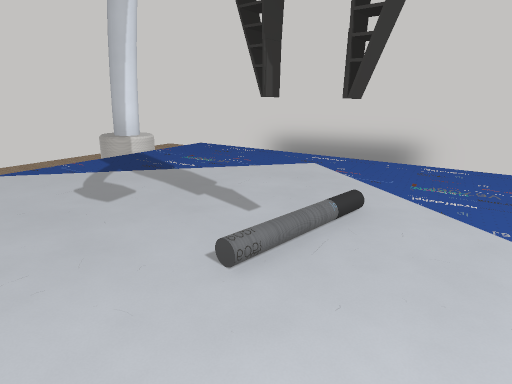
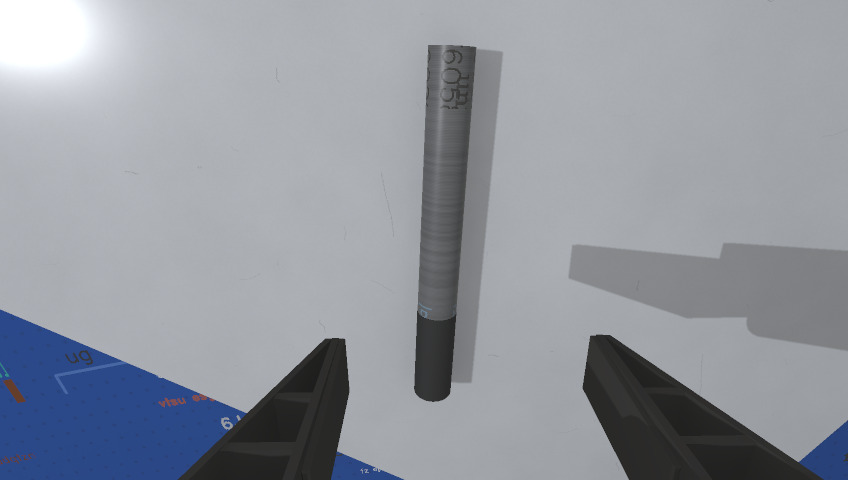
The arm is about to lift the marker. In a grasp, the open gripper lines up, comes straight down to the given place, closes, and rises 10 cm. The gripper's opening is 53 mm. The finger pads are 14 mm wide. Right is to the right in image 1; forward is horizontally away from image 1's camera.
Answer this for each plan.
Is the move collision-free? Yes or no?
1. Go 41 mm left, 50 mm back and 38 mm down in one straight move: Yes
